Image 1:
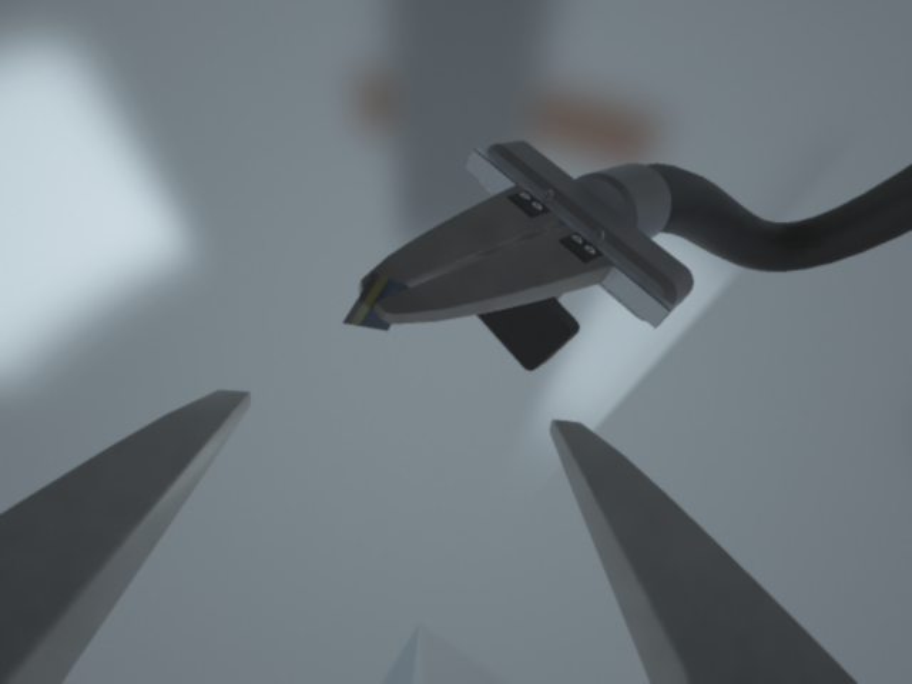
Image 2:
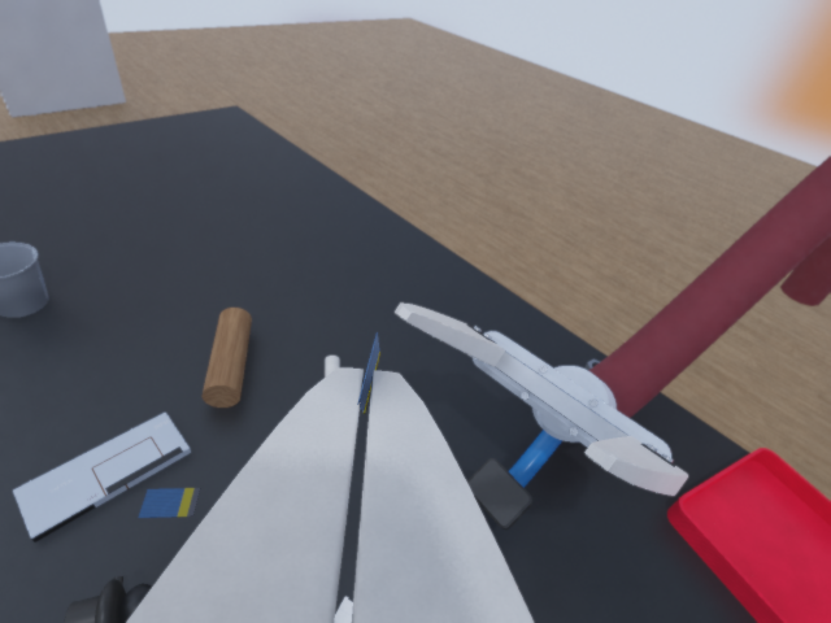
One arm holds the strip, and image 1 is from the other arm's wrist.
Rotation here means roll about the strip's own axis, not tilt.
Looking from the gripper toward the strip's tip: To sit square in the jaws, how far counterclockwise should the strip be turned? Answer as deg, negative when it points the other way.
9
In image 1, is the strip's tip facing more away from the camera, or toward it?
Toward
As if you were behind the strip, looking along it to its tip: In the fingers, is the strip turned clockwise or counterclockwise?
Clockwise
